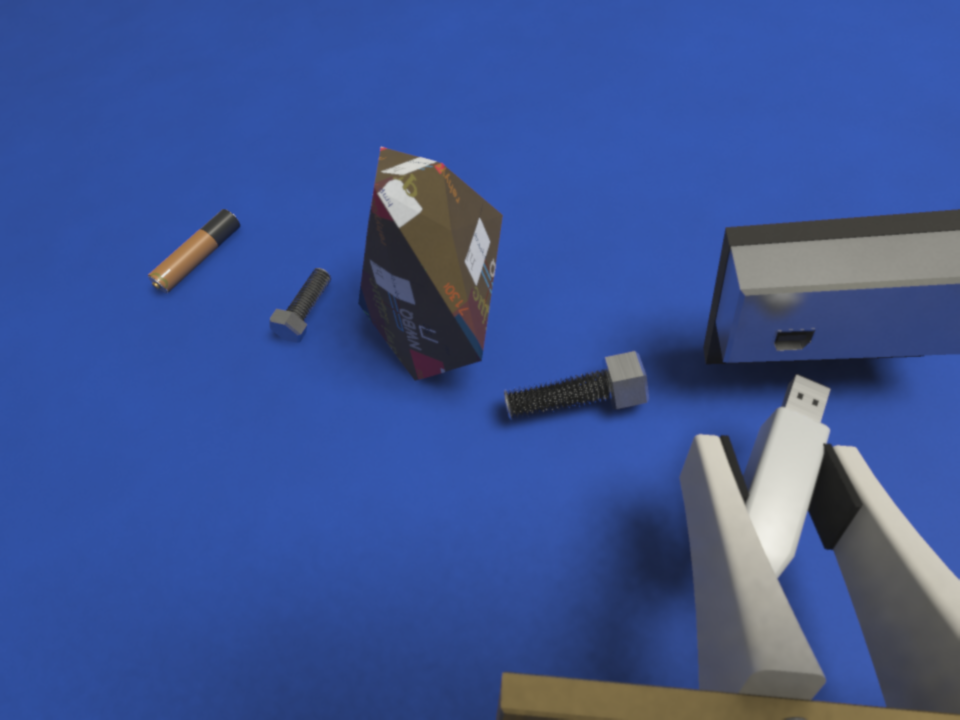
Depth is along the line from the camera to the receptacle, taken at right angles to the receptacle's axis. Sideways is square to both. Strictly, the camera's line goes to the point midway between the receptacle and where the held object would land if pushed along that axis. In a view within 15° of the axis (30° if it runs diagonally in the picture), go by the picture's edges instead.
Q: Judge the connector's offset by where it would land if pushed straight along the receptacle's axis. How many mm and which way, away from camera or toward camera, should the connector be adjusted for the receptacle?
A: 3 mm toward the camera.
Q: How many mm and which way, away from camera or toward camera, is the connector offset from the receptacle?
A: 3 mm away from the camera.
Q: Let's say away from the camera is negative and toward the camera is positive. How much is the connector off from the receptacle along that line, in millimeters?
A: -3 mm
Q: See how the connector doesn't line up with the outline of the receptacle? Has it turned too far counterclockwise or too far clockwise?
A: clockwise
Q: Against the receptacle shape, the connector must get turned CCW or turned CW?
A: CCW
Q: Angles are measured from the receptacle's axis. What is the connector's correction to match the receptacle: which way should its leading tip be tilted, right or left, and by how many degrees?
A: Left, 23 degrees
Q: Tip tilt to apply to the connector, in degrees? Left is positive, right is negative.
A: +23°
